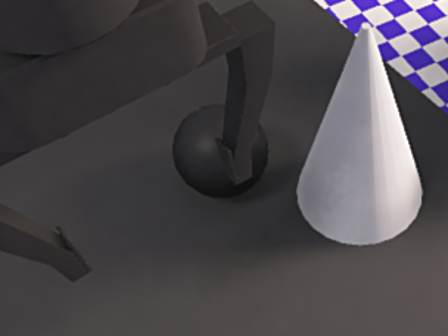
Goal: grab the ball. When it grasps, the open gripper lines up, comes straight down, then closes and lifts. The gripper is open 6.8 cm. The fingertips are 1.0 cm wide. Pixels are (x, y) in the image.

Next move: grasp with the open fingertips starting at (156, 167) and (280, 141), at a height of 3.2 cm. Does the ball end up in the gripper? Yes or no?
Yes
